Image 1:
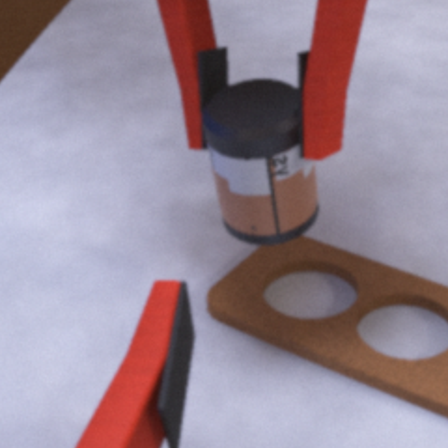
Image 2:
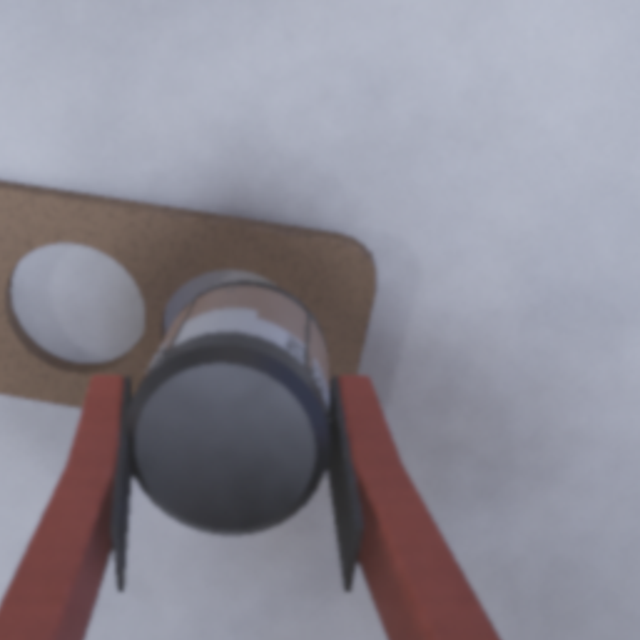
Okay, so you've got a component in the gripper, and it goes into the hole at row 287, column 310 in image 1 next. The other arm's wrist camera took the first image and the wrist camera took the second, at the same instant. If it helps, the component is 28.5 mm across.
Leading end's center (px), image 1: (271, 216)
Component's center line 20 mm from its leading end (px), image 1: (263, 163)
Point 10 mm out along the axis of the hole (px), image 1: (310, 263)
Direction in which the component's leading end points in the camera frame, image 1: [0.07, 0.72, 0.69]
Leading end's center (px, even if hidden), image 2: (246, 355)
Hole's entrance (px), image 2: (232, 337)
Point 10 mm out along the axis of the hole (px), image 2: (227, 359)
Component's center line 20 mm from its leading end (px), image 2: (237, 396)
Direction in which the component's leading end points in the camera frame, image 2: [0.13, -0.30, 0.95]
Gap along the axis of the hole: 34.5 mm
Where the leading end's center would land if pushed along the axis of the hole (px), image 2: (262, 275)
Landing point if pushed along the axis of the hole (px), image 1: (273, 308)

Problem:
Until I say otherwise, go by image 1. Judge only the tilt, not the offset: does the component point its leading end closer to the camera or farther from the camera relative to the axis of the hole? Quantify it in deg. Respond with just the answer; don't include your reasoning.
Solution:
10 degrees farther

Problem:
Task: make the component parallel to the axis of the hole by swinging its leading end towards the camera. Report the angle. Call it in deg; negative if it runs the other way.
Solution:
10

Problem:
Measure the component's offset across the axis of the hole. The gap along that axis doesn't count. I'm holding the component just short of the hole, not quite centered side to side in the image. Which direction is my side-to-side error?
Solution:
Leftward.

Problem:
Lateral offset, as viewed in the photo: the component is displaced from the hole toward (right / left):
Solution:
Left

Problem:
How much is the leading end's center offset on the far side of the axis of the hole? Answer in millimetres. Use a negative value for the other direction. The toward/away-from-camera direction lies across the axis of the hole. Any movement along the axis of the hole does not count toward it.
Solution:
-10.8

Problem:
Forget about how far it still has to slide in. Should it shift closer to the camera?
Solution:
No

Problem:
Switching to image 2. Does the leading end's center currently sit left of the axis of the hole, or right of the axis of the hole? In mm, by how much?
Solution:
3.5 mm right

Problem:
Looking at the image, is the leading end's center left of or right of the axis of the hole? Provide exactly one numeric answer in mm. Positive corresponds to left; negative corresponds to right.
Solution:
-3.5
